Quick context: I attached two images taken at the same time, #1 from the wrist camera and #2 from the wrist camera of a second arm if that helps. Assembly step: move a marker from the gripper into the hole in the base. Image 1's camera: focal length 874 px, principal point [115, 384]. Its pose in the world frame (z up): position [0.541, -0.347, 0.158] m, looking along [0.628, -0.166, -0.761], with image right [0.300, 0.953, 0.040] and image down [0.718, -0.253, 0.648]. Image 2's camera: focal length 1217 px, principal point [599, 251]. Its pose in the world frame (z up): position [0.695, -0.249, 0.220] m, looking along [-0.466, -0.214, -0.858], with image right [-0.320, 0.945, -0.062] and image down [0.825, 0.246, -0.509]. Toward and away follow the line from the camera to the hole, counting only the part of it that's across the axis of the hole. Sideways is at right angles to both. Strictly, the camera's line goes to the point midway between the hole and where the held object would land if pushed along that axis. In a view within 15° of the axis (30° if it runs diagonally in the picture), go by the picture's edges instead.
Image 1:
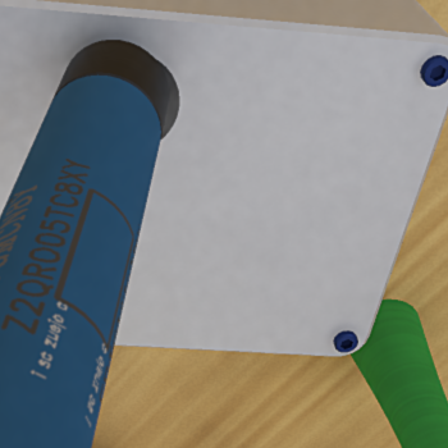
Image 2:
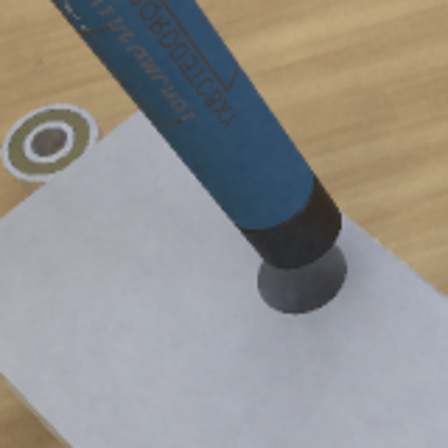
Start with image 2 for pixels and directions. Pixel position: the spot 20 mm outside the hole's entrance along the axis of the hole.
[273, 222]
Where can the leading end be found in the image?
[302, 234]
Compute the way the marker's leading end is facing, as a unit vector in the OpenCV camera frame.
[0.23, 0.56, 0.80]
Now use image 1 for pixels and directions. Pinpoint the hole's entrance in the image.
[127, 104]
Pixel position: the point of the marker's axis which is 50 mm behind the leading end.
[59, 263]
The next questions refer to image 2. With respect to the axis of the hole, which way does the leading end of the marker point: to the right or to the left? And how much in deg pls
right, 6 degrees
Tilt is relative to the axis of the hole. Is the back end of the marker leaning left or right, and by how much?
Left, 6°
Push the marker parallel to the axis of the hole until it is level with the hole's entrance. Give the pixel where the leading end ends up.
[310, 251]
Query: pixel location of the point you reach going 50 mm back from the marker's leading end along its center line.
[174, 65]
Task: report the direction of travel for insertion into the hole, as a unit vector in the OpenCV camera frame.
[0.06, 0.51, 0.86]
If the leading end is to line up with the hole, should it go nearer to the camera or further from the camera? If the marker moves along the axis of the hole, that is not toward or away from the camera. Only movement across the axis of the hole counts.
nearer
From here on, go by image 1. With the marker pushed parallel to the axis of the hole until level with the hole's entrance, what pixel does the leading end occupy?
[114, 76]
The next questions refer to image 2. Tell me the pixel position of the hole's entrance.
[302, 274]
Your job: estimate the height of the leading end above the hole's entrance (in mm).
7 mm
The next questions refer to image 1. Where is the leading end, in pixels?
[116, 91]
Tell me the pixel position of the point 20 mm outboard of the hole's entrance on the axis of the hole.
[134, 155]
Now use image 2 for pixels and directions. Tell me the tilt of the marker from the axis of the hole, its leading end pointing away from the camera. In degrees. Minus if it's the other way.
-9
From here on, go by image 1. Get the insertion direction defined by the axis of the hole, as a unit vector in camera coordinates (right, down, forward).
[-0.04, -0.65, 0.76]
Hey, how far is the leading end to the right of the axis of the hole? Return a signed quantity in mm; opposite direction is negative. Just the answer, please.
-2
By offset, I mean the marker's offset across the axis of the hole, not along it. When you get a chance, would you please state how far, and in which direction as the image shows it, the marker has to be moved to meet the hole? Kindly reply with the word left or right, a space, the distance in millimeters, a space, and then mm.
right 2 mm
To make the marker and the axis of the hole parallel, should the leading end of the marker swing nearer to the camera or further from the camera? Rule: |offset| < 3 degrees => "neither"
neither
